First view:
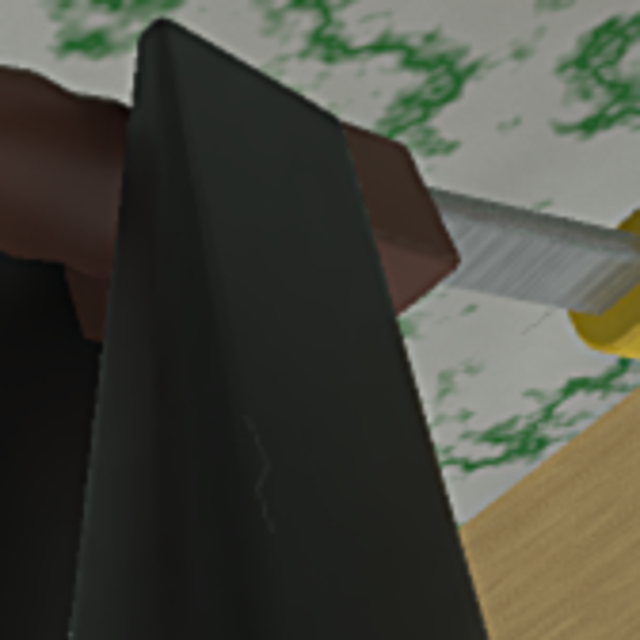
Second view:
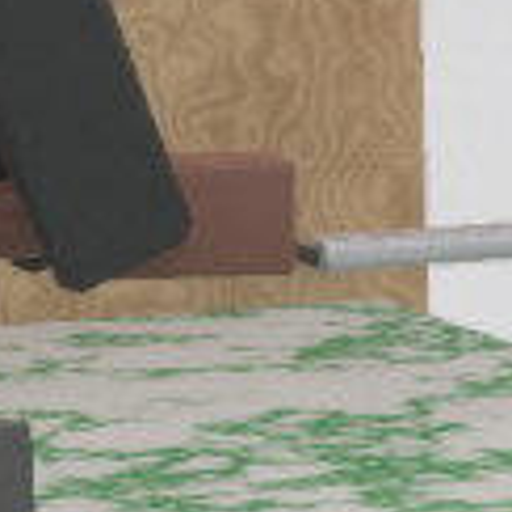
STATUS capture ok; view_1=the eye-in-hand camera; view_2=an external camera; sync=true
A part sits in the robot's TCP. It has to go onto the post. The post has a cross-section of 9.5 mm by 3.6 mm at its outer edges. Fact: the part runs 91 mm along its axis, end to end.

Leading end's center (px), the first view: (354, 267)
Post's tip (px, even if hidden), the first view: (361, 222)
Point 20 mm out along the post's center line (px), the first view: (170, 181)
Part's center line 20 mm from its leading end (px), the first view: (177, 213)
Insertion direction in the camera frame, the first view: [0.84, 0.21, 0.51]
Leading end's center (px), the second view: (280, 210)
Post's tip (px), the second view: (307, 255)
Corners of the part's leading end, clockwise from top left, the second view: (265, 148), (296, 161), (296, 274), (265, 258)
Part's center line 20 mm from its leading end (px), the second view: (108, 216)
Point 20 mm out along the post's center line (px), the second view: (140, 267)
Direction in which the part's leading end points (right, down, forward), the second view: [0.99, -0.05, 0.11]
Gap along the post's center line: 3.1 mm
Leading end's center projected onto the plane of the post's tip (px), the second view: (306, 208)
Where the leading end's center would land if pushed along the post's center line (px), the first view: (382, 272)
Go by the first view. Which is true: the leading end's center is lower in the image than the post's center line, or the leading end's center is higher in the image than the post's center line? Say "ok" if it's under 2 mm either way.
Lower
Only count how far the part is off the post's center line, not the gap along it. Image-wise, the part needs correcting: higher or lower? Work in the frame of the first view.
Higher
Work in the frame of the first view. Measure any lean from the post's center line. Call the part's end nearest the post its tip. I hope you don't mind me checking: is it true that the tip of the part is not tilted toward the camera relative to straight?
Yes
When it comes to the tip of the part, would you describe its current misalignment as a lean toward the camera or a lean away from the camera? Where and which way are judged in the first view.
Away
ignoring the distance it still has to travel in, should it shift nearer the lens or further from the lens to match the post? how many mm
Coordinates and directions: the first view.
further from the lens, 3.7 mm
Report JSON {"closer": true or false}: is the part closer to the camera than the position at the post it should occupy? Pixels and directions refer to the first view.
{"closer": true}
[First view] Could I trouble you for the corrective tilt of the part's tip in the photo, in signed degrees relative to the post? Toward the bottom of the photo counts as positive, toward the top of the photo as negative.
-4°
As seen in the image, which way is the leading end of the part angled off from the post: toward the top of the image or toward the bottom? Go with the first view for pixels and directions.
bottom
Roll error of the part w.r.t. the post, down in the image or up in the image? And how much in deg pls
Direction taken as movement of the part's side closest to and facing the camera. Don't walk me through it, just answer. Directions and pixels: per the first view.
0°
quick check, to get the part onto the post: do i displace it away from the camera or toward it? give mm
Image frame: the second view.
away from the camera, 0.7 mm
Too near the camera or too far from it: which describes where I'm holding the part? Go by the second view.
Too near the camera.
